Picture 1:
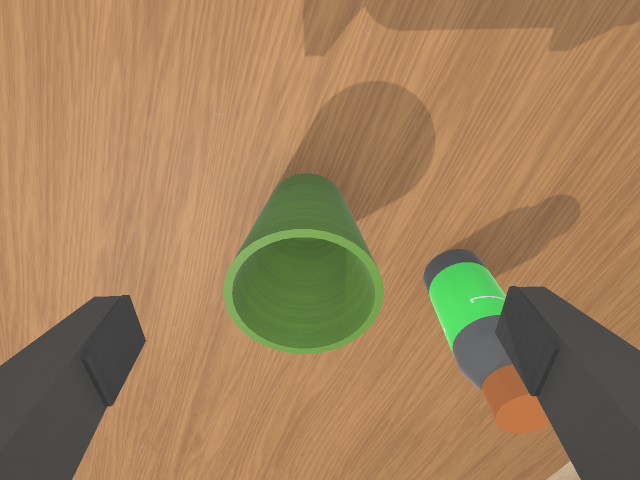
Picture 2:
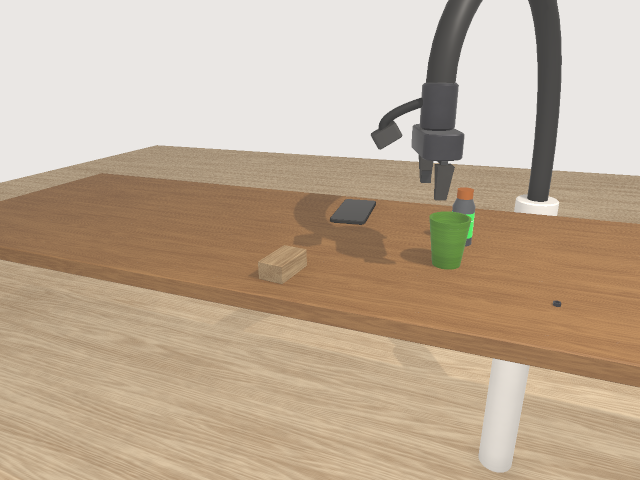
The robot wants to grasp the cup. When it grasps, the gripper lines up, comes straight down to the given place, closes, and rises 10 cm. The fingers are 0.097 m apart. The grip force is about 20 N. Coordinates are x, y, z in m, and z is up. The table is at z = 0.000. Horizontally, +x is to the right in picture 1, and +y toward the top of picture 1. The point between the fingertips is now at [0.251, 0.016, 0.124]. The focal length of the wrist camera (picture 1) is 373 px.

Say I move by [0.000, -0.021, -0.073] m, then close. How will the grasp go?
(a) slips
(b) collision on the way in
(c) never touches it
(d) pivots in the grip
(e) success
e
